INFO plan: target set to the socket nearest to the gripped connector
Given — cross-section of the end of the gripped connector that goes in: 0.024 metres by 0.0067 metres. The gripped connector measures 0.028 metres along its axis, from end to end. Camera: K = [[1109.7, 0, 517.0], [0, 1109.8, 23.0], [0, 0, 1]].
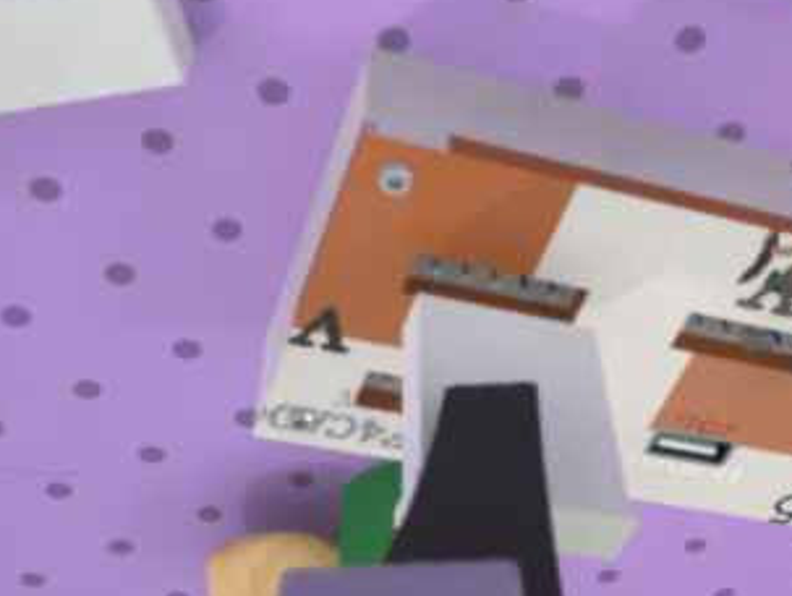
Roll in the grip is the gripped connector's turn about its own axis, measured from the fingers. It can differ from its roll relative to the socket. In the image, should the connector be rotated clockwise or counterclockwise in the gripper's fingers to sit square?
counterclockwise
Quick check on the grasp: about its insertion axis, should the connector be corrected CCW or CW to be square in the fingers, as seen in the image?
CCW
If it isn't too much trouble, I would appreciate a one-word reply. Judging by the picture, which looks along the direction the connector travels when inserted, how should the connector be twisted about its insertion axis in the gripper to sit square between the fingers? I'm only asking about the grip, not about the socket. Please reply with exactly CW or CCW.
CCW
